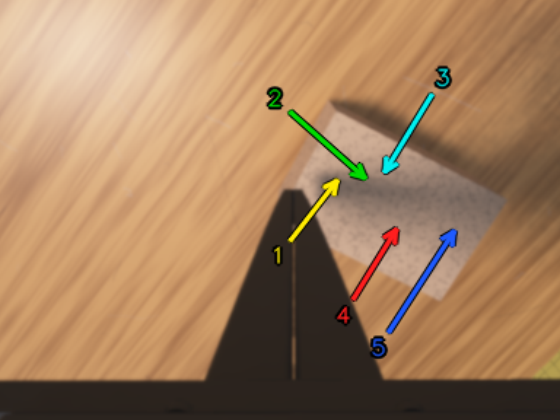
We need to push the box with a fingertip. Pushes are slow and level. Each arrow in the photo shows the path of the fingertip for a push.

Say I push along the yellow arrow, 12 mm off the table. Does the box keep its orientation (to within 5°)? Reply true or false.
false

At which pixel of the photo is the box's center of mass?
[381, 194]

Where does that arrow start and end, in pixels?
From [290, 240] to [336, 181]
